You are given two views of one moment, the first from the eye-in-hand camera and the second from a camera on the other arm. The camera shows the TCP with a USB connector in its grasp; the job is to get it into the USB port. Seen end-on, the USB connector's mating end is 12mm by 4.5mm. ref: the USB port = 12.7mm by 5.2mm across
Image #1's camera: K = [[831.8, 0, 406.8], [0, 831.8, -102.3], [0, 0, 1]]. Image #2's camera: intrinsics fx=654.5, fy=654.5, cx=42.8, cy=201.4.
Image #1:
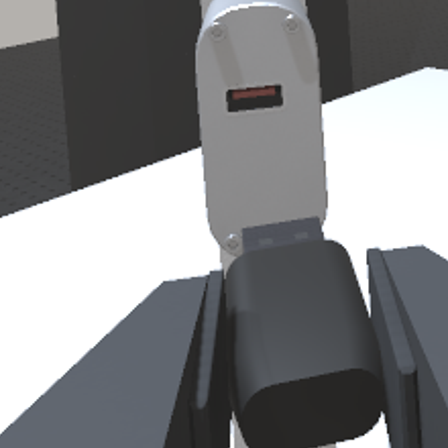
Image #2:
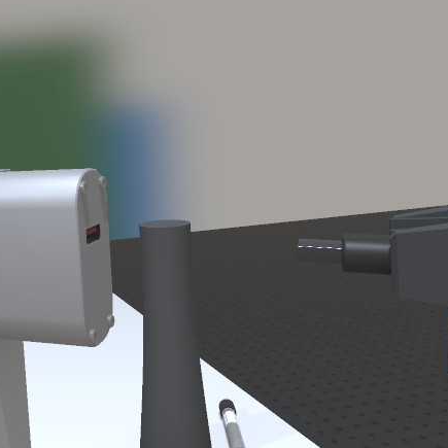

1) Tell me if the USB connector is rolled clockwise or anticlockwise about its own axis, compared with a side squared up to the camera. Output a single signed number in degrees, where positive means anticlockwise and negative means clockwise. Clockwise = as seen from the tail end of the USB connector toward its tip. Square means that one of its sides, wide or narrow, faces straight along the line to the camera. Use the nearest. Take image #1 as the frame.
-6
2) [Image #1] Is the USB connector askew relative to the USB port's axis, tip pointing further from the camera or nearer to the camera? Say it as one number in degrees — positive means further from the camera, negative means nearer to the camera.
-3
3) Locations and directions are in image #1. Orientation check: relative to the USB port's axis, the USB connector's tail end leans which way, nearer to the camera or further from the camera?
further
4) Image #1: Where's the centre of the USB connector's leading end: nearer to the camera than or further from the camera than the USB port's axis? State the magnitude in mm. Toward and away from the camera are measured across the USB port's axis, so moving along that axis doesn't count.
further, 5 mm
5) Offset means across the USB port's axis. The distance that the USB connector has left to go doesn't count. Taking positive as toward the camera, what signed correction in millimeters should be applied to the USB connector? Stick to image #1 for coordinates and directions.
+5 mm
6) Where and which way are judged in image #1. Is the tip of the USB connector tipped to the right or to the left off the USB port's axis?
left
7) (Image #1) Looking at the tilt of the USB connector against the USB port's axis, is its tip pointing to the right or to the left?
left
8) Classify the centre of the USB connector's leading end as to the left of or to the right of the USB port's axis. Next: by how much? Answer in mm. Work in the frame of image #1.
right, 3 mm
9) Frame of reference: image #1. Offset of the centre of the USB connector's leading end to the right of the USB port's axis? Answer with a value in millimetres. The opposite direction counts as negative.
3
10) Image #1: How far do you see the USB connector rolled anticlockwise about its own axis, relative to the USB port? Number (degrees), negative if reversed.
0
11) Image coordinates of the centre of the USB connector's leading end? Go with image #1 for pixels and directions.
(281, 235)
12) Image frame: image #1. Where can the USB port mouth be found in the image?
(254, 98)
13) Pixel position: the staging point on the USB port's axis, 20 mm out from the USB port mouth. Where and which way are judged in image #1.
(255, 124)
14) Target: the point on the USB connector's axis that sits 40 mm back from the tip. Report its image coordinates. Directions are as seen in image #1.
(312, 407)
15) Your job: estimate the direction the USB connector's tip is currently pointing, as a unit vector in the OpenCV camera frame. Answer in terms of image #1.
[-0.23, -0.08, 0.97]
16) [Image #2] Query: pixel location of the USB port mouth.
(93, 234)
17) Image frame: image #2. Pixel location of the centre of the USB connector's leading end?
(297, 249)
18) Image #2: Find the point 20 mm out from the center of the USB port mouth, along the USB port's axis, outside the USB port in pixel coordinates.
(151, 234)
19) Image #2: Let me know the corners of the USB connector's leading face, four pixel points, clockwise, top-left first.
(298, 238), (298, 253), (296, 261), (297, 245)
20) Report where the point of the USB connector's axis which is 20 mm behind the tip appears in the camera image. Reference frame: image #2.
(373, 253)
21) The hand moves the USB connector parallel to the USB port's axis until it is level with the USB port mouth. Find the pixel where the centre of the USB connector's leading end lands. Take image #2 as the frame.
(97, 246)
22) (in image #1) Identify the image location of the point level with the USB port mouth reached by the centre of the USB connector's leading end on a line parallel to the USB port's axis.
(270, 116)
